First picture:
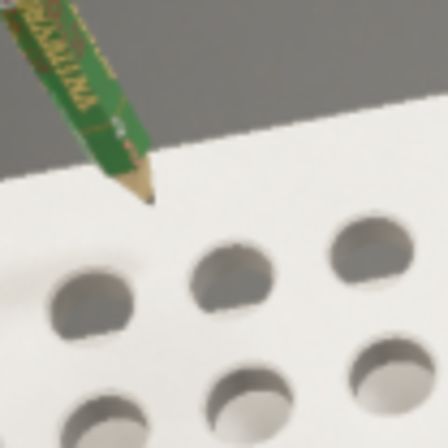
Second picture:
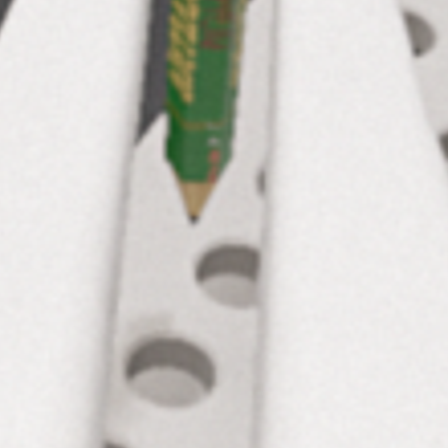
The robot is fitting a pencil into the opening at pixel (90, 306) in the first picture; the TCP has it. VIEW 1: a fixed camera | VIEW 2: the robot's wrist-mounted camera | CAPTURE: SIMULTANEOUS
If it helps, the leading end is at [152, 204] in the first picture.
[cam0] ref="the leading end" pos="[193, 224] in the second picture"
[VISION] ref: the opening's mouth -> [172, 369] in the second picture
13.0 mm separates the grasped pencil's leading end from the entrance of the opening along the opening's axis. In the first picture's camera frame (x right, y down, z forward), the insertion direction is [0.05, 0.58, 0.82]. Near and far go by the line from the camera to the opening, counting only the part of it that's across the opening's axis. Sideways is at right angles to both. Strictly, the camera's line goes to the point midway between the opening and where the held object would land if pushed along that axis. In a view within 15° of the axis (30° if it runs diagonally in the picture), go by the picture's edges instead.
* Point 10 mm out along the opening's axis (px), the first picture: [73, 265]
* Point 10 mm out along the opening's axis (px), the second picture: [181, 316]
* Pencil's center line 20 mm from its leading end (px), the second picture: [201, 115]
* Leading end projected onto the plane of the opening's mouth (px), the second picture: [181, 294]
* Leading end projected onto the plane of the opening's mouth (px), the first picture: [172, 259]

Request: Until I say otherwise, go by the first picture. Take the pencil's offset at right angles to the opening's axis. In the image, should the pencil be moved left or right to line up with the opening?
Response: Left

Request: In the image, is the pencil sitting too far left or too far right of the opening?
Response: Right

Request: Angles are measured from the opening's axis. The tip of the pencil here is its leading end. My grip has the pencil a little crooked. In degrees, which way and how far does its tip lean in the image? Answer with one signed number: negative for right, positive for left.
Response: -6.6°

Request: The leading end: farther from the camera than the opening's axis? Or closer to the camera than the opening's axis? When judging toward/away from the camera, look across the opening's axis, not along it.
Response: Farther

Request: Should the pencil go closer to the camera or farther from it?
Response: Closer
